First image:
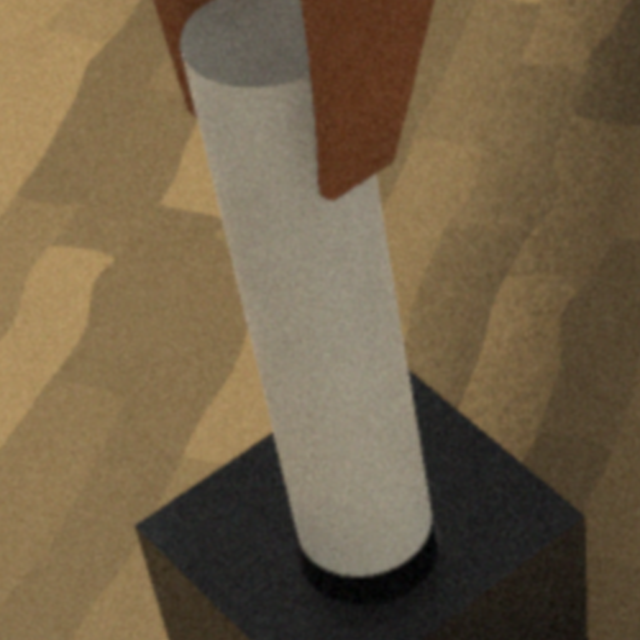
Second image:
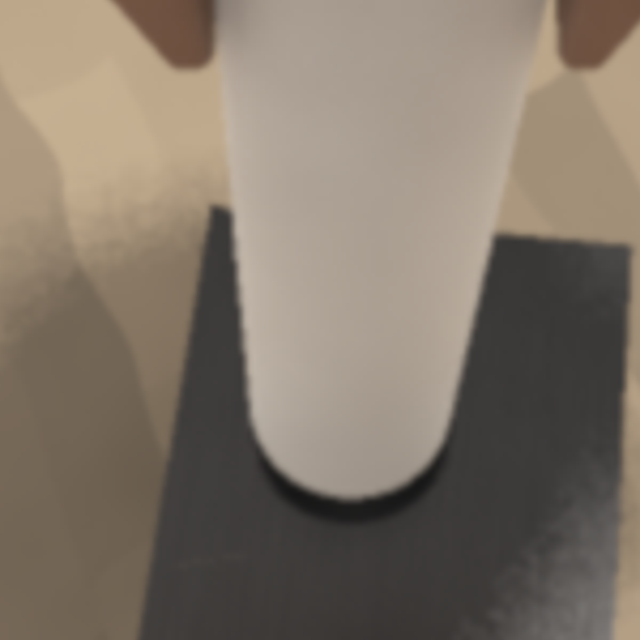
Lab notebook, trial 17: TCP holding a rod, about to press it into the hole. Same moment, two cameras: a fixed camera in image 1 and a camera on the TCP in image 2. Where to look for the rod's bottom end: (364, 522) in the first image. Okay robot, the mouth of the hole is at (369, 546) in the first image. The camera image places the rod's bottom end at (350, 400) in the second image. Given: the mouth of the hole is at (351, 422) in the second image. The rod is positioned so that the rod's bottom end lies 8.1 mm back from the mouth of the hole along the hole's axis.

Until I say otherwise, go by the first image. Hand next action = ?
It's lined up and straight, so guide it straight in.
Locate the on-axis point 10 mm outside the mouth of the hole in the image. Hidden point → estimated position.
(364, 515)
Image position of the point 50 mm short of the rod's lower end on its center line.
(328, 343)
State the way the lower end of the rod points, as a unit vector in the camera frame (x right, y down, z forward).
[0.06, 0.67, 0.74]
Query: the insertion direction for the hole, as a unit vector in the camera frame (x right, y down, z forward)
[0.03, 0.65, 0.76]
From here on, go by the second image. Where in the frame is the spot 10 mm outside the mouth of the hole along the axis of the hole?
(350, 397)
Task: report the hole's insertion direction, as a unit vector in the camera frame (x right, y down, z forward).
[0.00, 0.42, 0.91]
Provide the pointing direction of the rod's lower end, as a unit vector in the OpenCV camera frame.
[-0.04, 0.42, 0.91]
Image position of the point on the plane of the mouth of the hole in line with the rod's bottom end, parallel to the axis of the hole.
(352, 420)
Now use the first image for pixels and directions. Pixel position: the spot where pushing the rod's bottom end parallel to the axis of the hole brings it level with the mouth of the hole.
(368, 547)
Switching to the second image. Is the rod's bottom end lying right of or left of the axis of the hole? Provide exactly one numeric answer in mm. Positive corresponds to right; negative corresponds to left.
0.0
